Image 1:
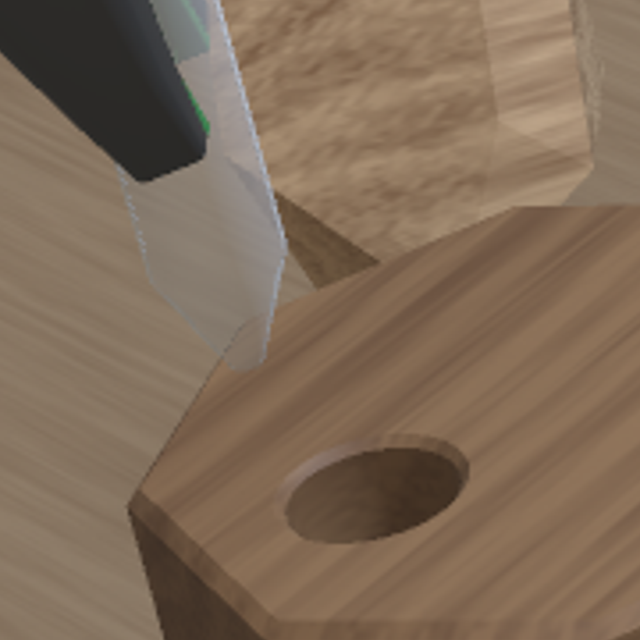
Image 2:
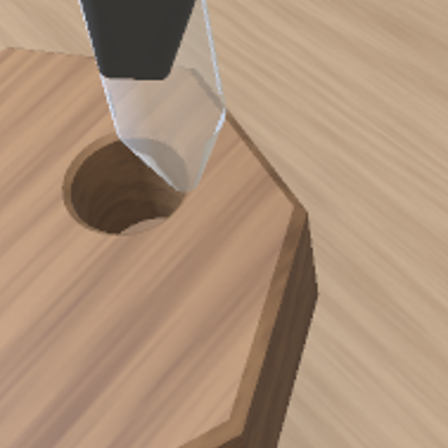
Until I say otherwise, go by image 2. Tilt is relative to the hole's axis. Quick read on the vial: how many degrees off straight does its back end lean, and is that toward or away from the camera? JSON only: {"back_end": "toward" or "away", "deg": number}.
{"back_end": "away", "deg": 4}
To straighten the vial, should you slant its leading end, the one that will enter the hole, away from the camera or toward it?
away
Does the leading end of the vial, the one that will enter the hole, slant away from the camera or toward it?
toward
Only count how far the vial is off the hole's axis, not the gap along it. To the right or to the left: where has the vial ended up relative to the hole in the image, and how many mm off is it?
To the right, 6.2 mm
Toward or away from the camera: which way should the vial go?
Away from the camera
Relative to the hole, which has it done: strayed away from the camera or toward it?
toward
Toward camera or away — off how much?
10.1 mm toward the camera.
